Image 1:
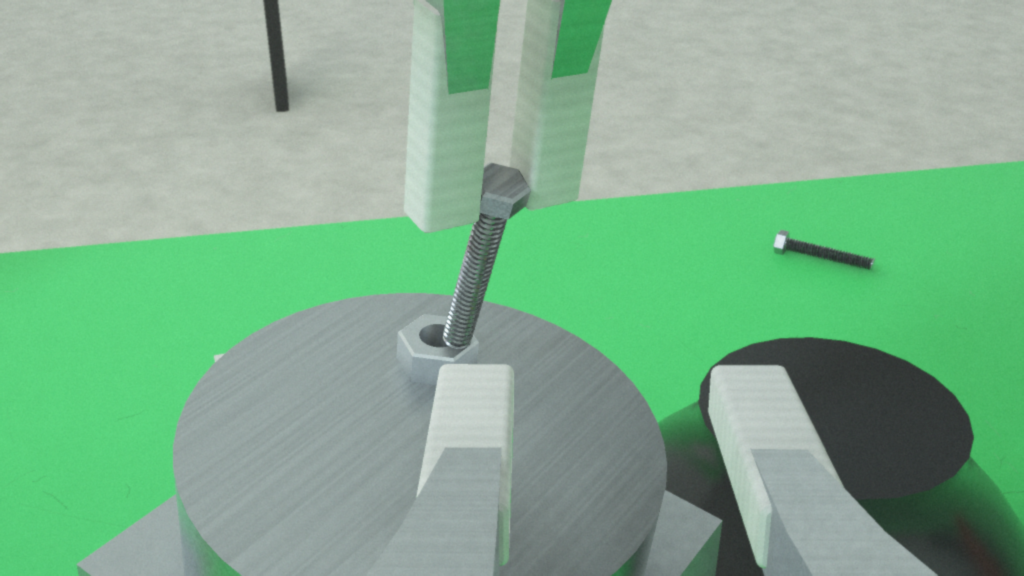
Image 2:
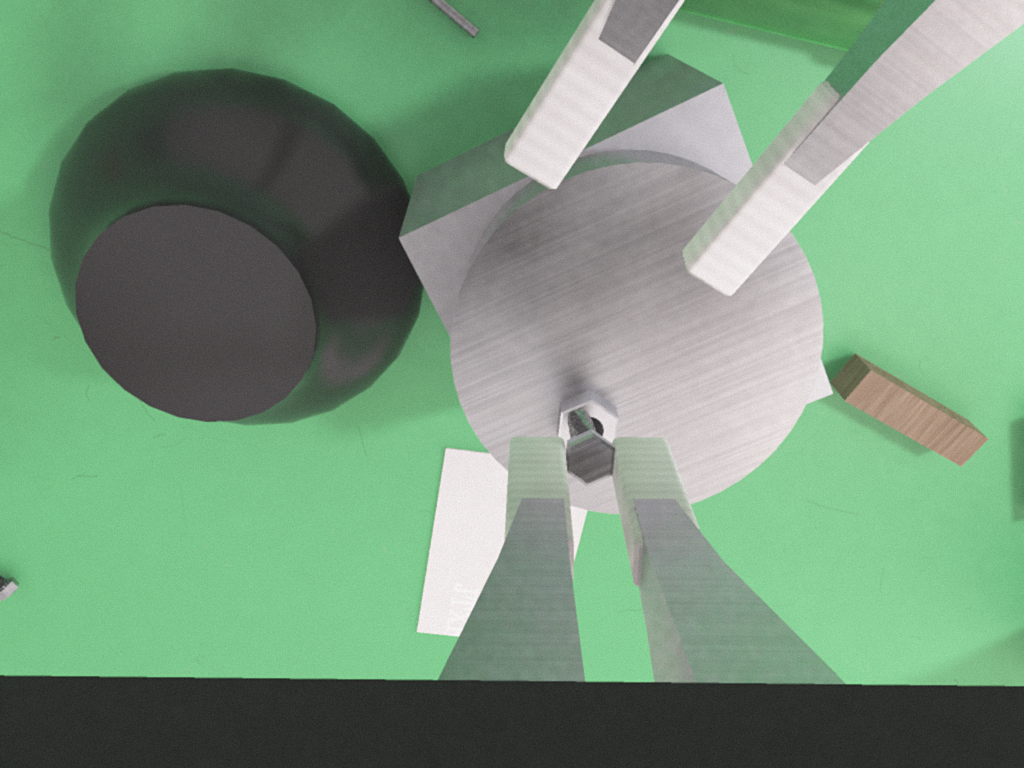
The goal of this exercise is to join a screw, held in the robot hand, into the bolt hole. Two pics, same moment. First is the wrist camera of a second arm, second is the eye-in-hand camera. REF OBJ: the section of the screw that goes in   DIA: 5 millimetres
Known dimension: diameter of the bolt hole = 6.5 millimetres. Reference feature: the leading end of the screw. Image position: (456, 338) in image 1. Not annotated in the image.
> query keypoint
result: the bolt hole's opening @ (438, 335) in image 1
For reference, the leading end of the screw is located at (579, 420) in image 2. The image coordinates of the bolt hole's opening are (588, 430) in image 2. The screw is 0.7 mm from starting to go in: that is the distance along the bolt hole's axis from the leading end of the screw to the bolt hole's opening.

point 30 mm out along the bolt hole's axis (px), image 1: (450, 179)
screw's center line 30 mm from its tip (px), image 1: (493, 208)
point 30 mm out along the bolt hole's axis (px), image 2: (599, 503)
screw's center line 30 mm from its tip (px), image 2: (588, 452)
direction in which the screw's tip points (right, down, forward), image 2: [0.03, -0.14, 0.99]
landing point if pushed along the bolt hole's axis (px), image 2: (578, 418)
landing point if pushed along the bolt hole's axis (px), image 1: (456, 341)
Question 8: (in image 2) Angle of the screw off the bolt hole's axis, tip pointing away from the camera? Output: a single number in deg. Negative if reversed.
13
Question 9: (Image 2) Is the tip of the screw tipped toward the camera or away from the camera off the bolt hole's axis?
away
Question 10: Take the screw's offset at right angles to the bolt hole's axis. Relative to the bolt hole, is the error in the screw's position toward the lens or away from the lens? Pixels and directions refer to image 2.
Toward the lens
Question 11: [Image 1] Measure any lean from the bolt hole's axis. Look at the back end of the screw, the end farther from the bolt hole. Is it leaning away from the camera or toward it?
Toward it
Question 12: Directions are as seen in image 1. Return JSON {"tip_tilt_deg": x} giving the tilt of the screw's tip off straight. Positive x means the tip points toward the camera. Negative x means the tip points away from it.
{"tip_tilt_deg": -11}
